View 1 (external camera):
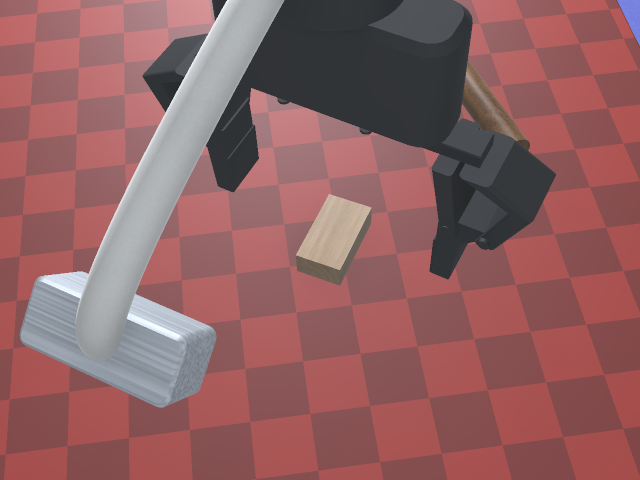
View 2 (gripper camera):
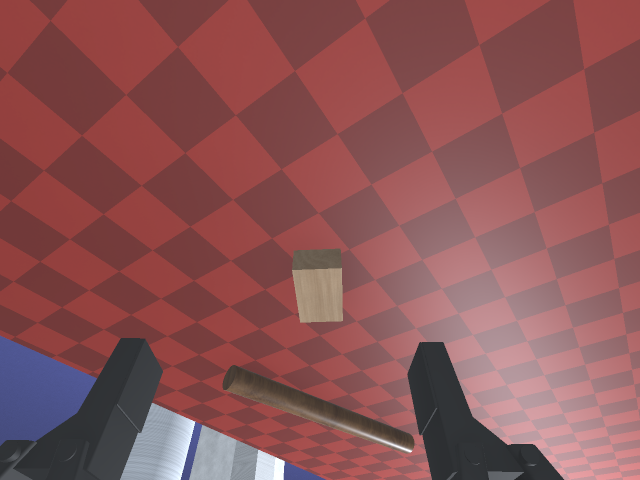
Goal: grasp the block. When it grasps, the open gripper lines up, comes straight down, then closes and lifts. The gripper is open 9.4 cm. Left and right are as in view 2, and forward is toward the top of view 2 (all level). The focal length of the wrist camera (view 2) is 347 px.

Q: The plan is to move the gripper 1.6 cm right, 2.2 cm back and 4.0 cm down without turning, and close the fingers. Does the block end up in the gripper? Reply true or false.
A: false

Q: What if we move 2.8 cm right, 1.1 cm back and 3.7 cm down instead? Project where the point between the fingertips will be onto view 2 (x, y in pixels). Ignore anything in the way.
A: [352, 297]
